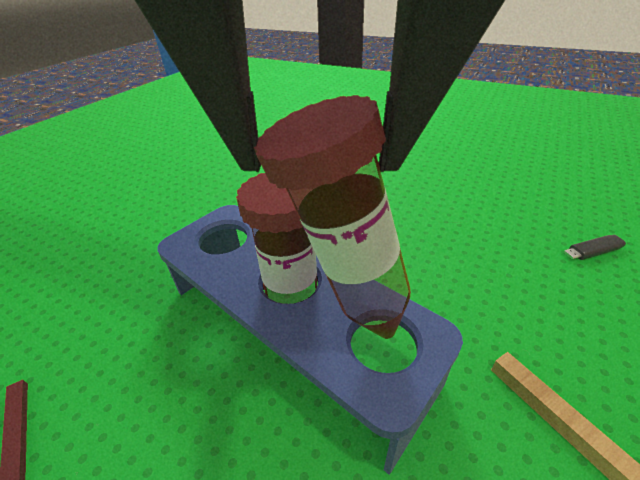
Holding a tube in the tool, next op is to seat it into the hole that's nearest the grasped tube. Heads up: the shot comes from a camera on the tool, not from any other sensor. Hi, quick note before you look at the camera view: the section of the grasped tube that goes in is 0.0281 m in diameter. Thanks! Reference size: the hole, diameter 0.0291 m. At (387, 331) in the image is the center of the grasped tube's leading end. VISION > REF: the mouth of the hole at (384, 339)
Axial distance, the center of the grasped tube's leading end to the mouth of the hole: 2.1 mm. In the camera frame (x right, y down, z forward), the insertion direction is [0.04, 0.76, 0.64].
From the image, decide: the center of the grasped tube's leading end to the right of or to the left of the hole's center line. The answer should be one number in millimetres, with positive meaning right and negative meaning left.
+0.9

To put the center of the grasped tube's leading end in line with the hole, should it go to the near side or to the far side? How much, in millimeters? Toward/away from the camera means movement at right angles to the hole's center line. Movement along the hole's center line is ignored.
2.6 mm to the near side

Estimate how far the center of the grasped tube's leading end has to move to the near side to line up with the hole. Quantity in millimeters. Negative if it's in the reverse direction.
+2.6

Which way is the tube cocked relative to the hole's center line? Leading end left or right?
Right

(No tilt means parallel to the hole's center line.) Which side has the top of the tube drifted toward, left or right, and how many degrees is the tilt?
Left, 16.0°

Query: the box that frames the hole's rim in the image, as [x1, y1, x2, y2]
[350, 312, 418, 370]

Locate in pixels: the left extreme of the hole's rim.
(351, 333)

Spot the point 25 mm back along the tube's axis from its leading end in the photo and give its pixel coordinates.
(374, 295)

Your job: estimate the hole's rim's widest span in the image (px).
69

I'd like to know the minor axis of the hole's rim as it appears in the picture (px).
56

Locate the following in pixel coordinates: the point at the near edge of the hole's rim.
(380, 369)

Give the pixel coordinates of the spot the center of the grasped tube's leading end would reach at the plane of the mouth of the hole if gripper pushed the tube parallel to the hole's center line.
(387, 334)
